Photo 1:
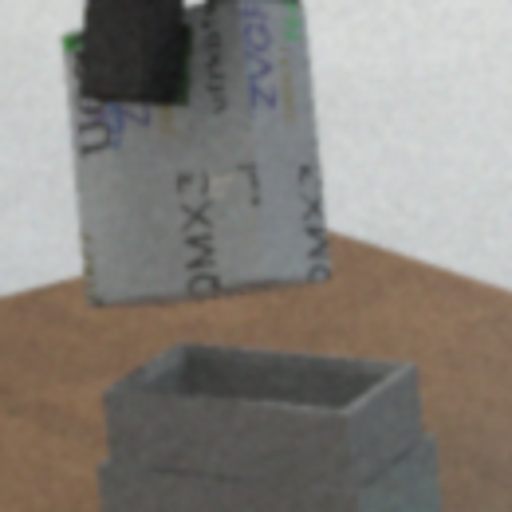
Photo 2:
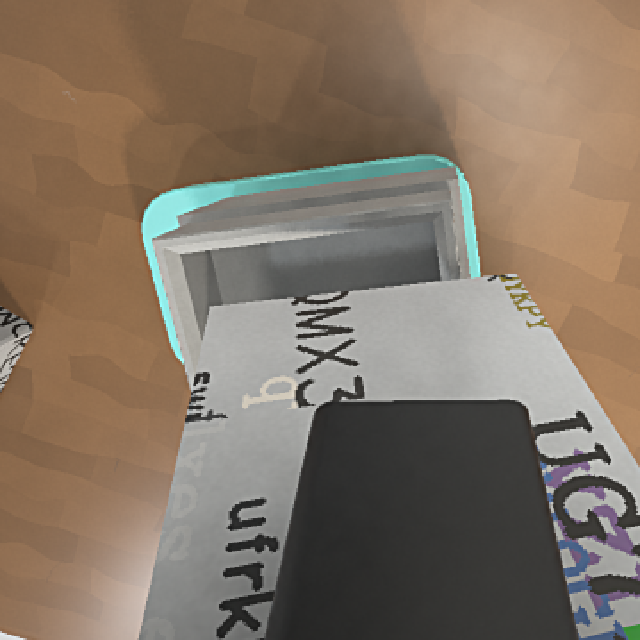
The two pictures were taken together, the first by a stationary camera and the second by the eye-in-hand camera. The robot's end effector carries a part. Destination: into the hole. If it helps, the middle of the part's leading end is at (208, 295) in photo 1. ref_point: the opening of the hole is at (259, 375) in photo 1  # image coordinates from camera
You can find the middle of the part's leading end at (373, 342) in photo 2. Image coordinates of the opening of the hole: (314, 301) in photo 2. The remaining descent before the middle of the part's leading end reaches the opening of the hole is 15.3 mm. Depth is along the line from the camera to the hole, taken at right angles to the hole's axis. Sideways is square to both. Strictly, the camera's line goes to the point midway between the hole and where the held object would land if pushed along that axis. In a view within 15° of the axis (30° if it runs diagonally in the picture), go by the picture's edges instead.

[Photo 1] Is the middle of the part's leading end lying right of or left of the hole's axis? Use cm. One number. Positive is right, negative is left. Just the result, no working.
-0.9

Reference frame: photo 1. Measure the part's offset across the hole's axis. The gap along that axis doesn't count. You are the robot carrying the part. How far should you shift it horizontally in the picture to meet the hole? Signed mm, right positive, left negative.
+9 mm

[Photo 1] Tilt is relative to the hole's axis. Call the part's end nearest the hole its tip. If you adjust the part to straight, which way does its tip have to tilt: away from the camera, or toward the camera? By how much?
Away from the camera, 21 degrees

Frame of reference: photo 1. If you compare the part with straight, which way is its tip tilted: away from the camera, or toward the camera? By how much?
Toward the camera, 21 degrees

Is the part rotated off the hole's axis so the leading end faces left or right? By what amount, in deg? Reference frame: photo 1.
0°

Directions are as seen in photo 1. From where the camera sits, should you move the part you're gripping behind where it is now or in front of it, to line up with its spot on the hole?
In front

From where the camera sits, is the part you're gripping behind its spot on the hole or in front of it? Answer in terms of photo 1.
Behind

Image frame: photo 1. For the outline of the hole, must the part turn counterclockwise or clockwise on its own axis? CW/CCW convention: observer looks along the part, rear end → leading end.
Counterclockwise

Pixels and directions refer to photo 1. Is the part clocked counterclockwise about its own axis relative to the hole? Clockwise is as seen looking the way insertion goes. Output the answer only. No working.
No
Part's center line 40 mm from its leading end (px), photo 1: (190, 104)
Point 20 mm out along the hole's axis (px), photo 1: (251, 283)
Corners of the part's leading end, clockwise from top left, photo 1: (92, 308), (265, 282), (325, 282), (154, 307)
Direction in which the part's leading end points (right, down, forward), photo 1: [0.10, 0.99, -0.05]
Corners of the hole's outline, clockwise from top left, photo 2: (174, 256), (433, 223), (449, 345), (204, 374)
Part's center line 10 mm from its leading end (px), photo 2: (381, 383)
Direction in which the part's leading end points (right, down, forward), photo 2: [-0.22, -0.50, 0.84]
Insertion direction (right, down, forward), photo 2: [0.01, -0.25, 0.97]
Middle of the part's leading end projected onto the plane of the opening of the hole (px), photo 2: (383, 311)
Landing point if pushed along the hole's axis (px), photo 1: (214, 365)

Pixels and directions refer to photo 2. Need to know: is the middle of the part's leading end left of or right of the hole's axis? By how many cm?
Right, 1.3 cm

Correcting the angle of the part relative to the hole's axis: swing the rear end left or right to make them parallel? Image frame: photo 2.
Left
